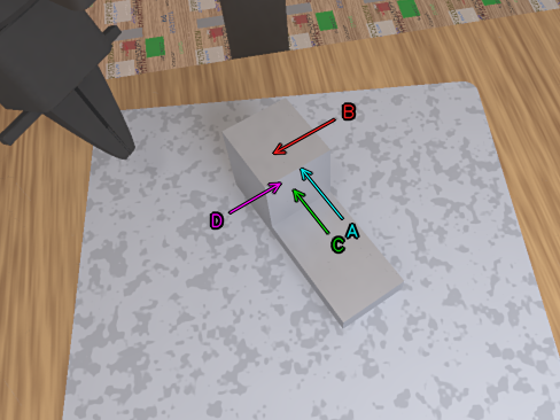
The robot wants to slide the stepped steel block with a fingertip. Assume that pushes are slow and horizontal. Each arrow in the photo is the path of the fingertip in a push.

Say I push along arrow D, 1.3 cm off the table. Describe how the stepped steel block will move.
It slides, and turns clockwise by about 25° (seen from above).
